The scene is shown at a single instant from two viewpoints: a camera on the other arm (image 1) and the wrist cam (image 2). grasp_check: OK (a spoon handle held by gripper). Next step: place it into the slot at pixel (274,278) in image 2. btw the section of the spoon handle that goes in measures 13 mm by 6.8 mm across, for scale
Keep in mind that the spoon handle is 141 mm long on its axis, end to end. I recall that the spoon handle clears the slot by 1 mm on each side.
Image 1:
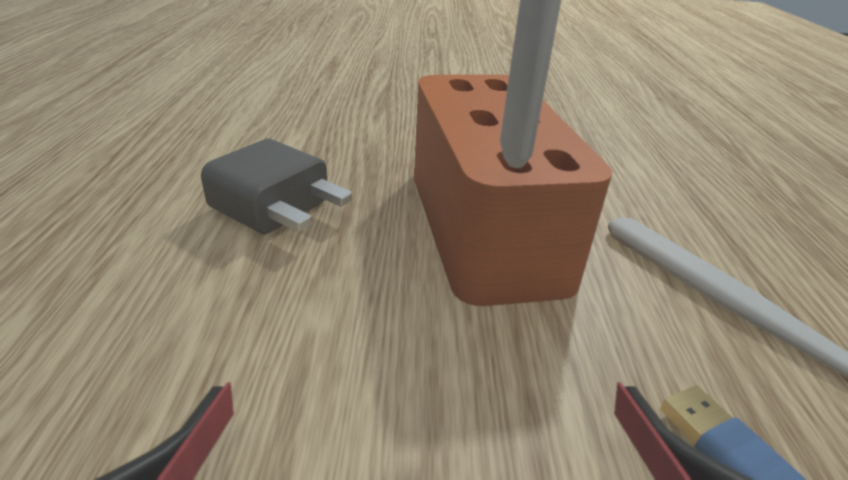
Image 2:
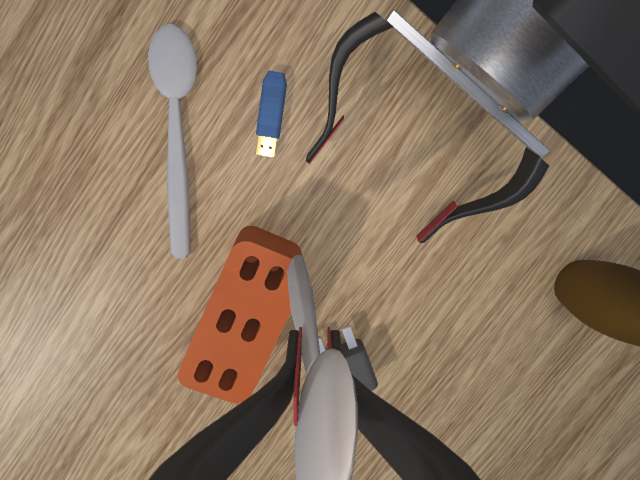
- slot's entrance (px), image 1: [514, 161]
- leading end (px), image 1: [513, 161]
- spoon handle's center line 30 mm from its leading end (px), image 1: [532, 46]
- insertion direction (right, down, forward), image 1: [-0.05, 0.82, 0.57]
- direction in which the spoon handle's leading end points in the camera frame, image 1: [-0.05, 0.82, 0.57]
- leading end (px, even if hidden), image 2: [295, 264]
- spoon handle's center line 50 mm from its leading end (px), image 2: [301, 299]
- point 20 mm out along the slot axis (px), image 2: [274, 291]
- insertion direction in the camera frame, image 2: [-0.10, -0.20, 0.97]
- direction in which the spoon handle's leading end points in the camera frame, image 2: [-0.10, -0.20, 0.97]
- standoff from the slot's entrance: 7.6 mm
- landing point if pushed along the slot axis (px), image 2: [294, 260]
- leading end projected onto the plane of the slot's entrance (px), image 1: [509, 185]
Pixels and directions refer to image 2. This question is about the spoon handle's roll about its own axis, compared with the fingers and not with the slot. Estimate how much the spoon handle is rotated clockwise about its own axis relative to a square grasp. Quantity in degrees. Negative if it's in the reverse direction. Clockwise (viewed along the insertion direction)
25
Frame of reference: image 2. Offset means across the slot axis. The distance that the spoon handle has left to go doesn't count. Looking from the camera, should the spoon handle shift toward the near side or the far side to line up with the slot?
Far side
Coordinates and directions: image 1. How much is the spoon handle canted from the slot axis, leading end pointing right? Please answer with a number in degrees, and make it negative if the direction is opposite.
0
